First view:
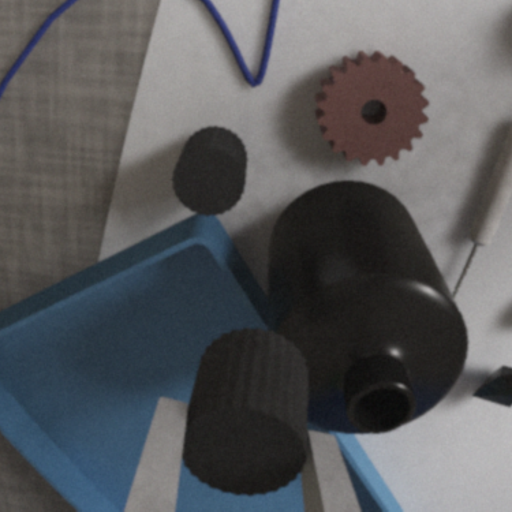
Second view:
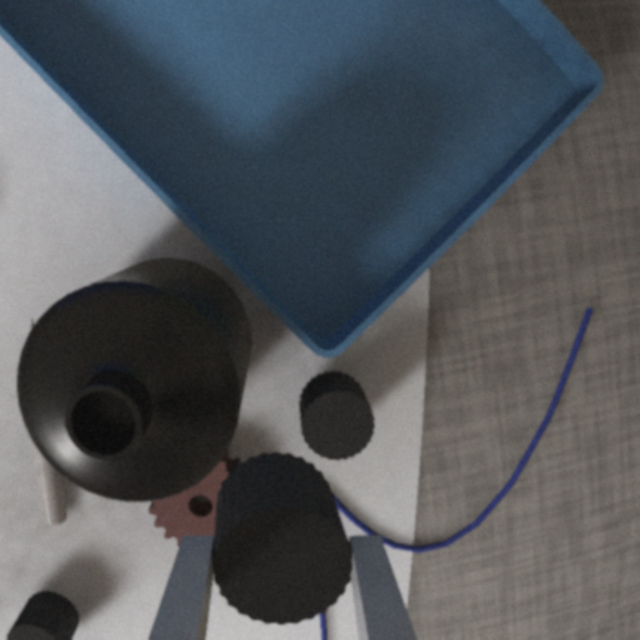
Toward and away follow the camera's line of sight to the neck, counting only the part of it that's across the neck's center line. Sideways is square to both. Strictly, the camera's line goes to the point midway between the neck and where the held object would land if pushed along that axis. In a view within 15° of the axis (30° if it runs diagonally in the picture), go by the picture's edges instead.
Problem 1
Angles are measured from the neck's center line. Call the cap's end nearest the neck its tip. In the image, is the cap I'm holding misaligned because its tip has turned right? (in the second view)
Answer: No
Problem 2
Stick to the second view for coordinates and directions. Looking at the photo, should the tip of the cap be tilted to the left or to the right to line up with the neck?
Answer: To the right.
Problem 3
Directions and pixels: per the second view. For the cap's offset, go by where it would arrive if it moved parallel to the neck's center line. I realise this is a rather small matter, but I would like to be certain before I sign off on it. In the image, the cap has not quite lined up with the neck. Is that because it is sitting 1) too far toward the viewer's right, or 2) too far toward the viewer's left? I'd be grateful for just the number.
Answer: 1
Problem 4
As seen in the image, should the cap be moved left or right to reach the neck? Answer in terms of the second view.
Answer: Left
